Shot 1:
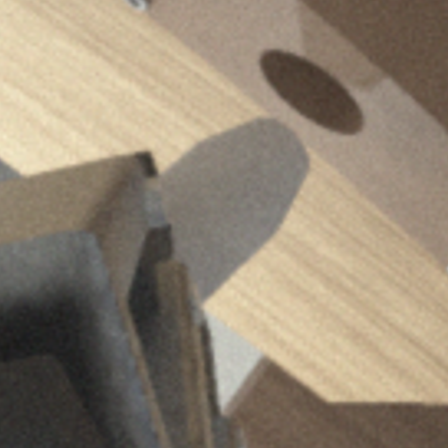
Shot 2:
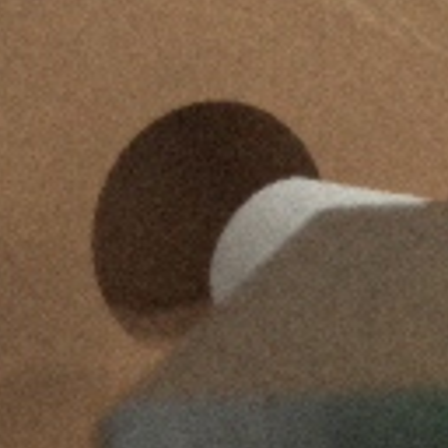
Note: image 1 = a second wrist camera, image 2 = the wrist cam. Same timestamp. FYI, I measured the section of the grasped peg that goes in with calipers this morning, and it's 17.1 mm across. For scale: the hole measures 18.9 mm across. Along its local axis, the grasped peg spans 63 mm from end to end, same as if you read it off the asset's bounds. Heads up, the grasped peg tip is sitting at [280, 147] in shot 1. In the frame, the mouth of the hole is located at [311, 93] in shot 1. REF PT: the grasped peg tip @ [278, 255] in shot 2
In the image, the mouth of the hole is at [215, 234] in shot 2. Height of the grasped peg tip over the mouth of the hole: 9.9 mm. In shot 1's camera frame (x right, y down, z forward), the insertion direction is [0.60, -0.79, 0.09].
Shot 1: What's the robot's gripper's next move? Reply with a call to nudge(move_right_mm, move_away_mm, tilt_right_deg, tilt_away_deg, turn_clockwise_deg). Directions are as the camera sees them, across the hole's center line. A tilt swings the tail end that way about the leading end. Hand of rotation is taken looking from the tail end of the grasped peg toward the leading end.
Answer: nudge(-1.1, -0.3, 9, 13, 0)
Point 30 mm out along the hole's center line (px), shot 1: [194, 250]
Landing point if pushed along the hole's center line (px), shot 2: [203, 228]
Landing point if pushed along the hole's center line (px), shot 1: [316, 98]
